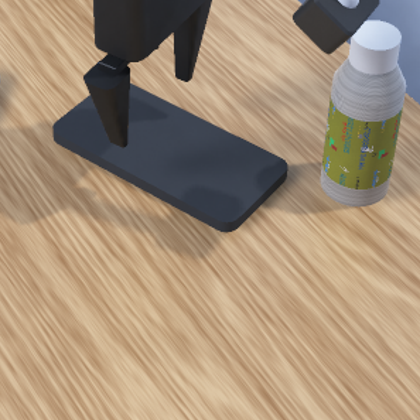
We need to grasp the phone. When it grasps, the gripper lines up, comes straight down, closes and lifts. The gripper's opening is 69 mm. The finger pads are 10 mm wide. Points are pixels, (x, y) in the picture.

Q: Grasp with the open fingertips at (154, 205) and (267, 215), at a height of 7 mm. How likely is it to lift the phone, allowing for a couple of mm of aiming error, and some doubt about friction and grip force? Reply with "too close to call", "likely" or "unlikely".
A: unlikely
